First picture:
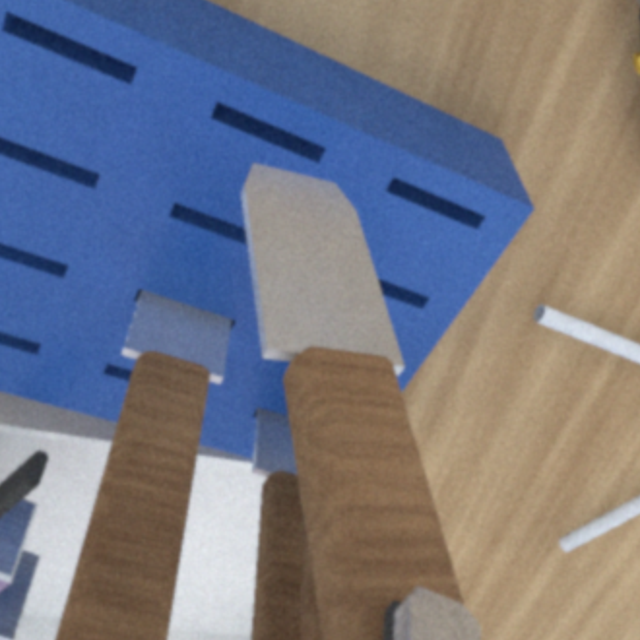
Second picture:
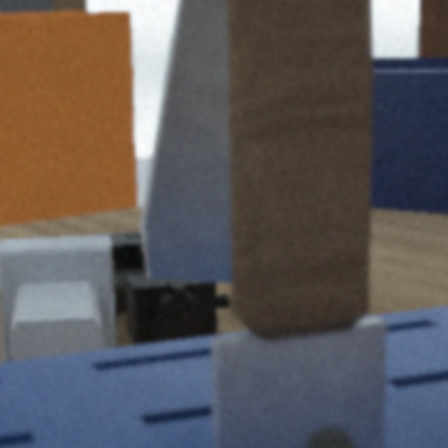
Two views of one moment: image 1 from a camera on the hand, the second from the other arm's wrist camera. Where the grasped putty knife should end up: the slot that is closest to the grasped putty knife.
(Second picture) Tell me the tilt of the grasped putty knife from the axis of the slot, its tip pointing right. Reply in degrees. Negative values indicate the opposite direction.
-11
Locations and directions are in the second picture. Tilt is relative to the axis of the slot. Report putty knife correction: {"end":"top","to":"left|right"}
{"end":"top","to":"left"}
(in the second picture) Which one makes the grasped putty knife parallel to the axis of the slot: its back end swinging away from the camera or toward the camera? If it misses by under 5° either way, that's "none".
none
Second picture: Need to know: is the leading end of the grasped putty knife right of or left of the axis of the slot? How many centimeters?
right, 0.52 cm
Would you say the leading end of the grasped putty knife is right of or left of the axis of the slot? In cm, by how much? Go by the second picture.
right, 0.52 cm
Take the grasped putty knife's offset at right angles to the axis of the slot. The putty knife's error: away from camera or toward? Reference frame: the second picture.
Away from the camera.
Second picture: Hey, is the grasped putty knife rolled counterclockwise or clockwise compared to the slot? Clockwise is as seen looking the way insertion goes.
counterclockwise
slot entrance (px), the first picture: x=269, y=133
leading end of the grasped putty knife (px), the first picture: x=294, y=175
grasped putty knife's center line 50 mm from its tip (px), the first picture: x=344, y=398
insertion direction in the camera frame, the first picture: [-0.08, -0.57, 0.82]
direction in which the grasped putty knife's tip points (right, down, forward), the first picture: [-0.22, -0.66, 0.72]
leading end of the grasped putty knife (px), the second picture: x=194, y=280
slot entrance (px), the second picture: x=162, y=358
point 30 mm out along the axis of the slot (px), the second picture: x=157, y=166
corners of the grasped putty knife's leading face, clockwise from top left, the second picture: x=147, y=276, x=237, y=282, x=240, y=284, x=149, y=277
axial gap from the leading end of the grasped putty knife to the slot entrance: 1.19 cm
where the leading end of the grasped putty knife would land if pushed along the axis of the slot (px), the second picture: x=196, y=354
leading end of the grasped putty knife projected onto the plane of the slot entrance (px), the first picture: x=295, y=145
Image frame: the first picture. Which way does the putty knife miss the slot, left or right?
right
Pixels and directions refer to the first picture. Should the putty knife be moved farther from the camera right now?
No
